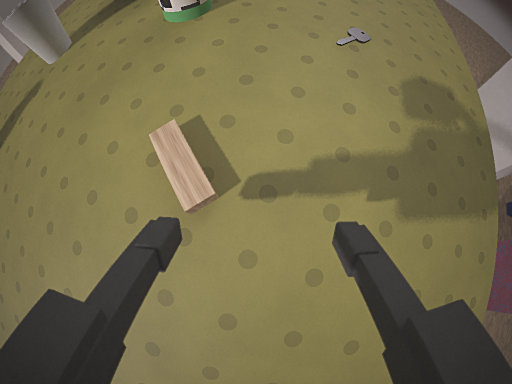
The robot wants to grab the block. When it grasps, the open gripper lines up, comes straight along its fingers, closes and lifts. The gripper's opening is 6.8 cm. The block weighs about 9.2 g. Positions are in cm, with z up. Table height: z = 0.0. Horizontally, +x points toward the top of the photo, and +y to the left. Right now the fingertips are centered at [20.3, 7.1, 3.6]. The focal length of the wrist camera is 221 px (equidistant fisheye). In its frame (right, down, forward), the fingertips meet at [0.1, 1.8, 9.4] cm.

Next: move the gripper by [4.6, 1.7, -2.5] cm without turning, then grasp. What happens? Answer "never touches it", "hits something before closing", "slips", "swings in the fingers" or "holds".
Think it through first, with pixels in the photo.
Open fingertips: [175, 157] and [286, 158]
Their height above the table: 1.0 cm
Way in: a finger hits the block at [163, 168].
Answer: hits something before closing

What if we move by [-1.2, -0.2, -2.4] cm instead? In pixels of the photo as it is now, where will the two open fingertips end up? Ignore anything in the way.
[199, 254] and [323, 257]

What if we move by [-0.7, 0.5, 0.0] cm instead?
[171, 244] and [324, 249]

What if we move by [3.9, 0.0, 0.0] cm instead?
[187, 149] and [326, 152]
